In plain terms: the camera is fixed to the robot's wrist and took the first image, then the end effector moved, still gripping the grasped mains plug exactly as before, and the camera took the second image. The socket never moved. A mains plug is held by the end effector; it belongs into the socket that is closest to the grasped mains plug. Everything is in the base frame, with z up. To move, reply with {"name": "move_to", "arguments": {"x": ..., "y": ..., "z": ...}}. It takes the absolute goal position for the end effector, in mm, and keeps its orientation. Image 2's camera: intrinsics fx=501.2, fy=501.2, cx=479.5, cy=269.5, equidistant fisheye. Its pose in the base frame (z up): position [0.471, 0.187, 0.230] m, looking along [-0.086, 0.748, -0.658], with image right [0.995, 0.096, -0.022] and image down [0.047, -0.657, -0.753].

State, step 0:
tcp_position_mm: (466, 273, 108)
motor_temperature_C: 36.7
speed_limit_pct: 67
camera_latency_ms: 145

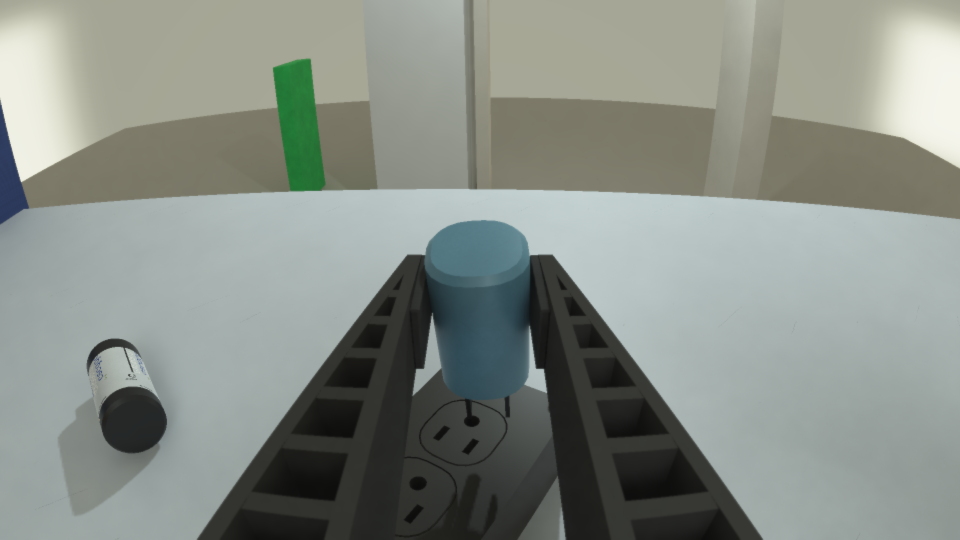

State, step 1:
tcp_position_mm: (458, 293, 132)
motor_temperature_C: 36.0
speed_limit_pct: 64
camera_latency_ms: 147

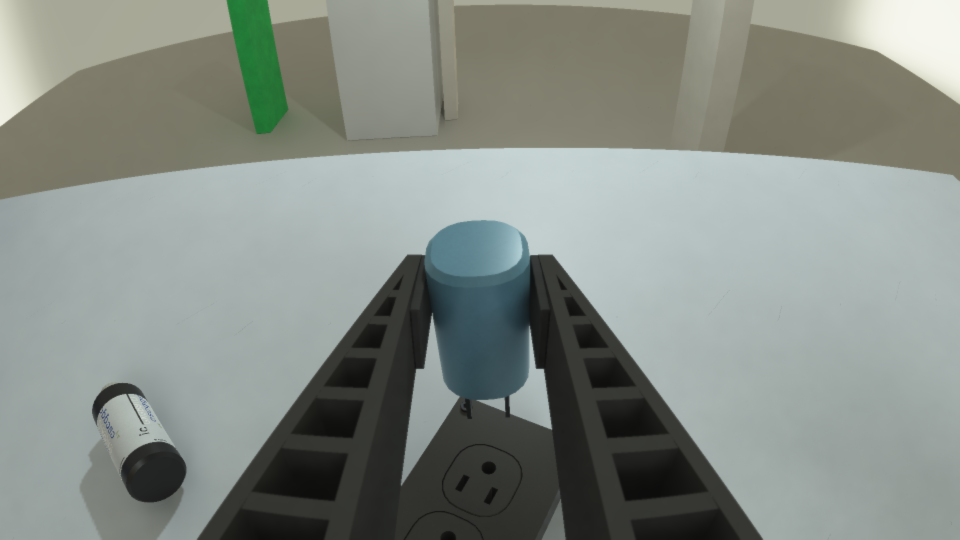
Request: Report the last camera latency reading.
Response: 147 ms
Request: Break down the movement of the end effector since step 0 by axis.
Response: (-8, 20, 24)
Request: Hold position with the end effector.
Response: {"name": "move_to", "arguments": {"x": 458, "y": 293, "z": 132}}
